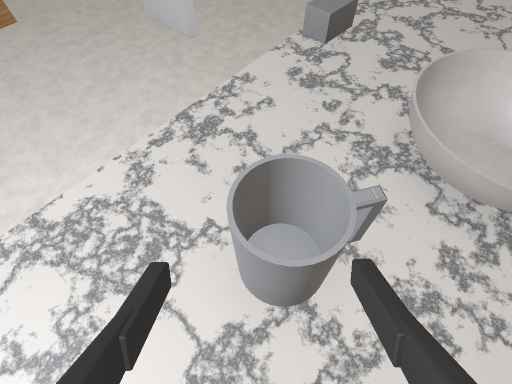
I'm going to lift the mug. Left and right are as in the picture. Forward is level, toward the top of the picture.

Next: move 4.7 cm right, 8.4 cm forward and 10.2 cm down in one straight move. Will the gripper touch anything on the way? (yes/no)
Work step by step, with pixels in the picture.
Path of the gripper's tip: (260, 272) to (315, 211)
Height above the table: 13.7 cm to 3.5 cm
After 6.0 cm, a finger hits the mug at (232, 229).
Answer: yes
